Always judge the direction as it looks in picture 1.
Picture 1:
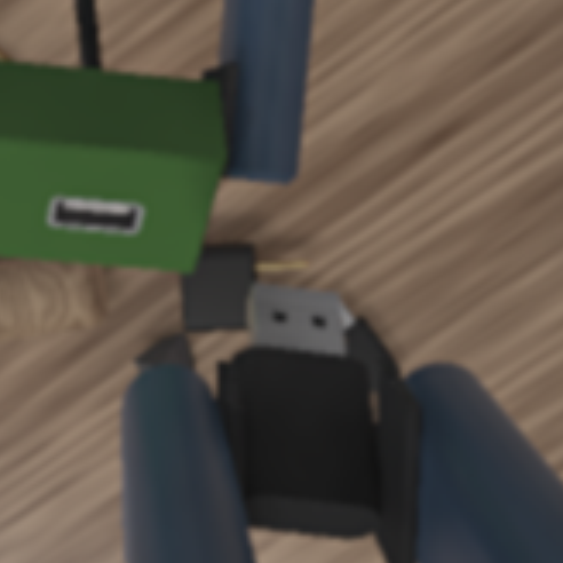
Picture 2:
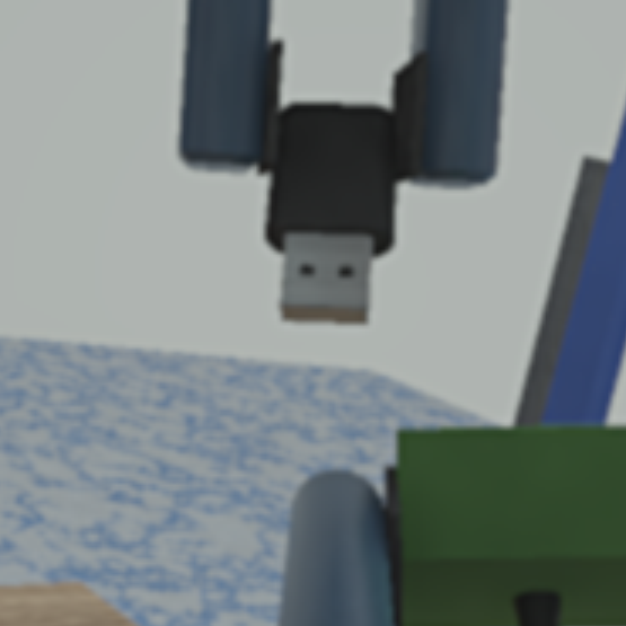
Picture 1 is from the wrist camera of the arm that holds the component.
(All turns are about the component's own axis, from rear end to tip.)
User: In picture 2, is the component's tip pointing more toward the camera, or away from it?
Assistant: Toward
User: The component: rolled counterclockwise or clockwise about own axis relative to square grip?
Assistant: Clockwise
